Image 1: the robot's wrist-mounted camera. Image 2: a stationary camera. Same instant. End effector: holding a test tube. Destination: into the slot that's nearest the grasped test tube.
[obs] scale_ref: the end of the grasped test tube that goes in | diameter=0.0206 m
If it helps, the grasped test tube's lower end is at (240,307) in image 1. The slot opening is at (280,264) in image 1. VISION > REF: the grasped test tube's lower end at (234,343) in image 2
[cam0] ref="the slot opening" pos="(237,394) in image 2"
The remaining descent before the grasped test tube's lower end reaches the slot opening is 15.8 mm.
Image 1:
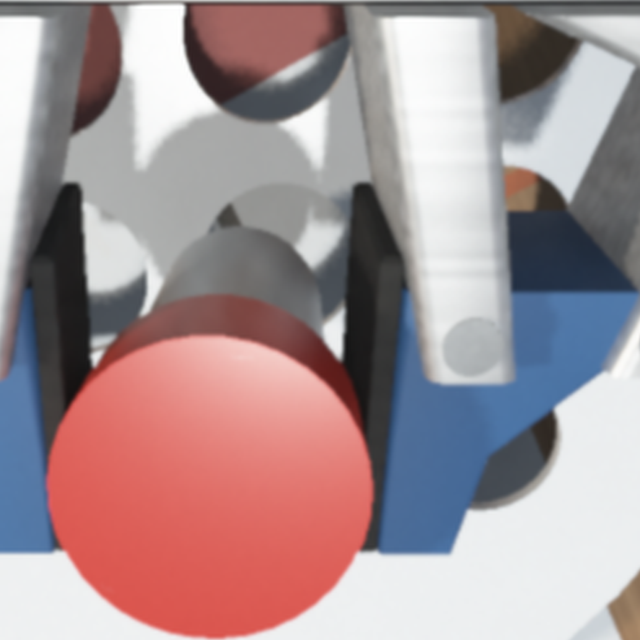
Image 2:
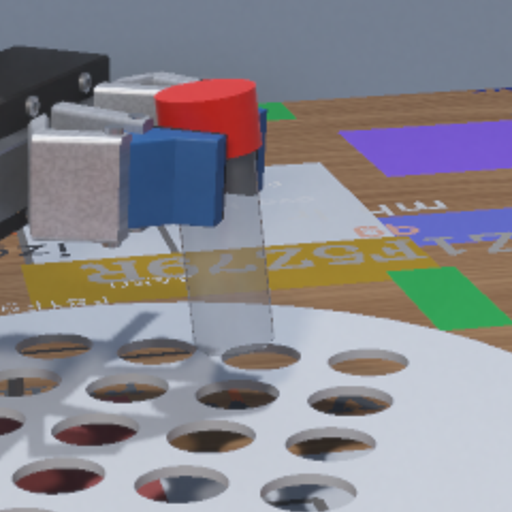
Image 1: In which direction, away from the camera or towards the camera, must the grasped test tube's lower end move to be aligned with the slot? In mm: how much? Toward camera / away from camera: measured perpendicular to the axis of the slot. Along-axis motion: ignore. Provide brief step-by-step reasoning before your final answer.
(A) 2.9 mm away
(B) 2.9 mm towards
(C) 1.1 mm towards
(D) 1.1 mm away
Image 1: tip at (240,307), slot at (280,264)
Image 2: tip at (234,343), slot at (237,394)
Let g be the gap along the axis, d the offset away from image 1's camera, and s the offset to the right in image 1
s ≈ -5.5 mm
In image 1 it looks 4.8 mm out along the axis: 0.26 g + 0.96 d + 0.06 s = 4.8
In image 2 it looks 12.8 mm out along the axis: 0.94 g - 0.09 d + 0.34 s = 12.8
Solving: g = 15.7 mm, d = 1.1 mm
Answer: C

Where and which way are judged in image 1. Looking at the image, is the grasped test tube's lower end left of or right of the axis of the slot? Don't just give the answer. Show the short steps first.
Tip at (240,307), slot at (280,264)
Gap along the axis ≈ 15.8 mm
Pushed straight in, it lands at (241,273)
Its miss has a component of 39.3 px left
Scale that way ≈ 7.11 px/mm
Offset = 39.3 / 7.11 = 5.5 mm
Answer: left

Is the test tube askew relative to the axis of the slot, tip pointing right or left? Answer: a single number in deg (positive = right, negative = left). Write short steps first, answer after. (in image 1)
Tip at (240,307)
50 mm back along its center line: (219,432)
If it were straight, that would be at (236,476)
The difference has a component of 14.6 px left
At about 11.17 px/mm, that's 14.6 / 11.17 = 1.3 mm
Its rear end leans asin(1.3 / 50) = 1° that way, so its tip points right
Answer: +1

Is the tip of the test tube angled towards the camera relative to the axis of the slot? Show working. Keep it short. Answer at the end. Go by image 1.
Tip at (240,307)
50 mm back along its center line: (219,432)
If it were straight, that would be at (236,476)
The difference has a component of 43.0 px towards the camera
At about 10.26 px/mm, that's 43.0 / 10.26 = 4.2 mm
Its rear end leans asin(4.2 / 50) = 5° that way, so its tip points away from the camera
Answer: no
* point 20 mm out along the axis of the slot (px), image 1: (283,307)
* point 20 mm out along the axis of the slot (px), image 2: (235,321)
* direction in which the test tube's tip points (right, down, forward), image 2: [0.12, 0.92, 0.37]
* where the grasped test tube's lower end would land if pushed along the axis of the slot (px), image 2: (236,402)
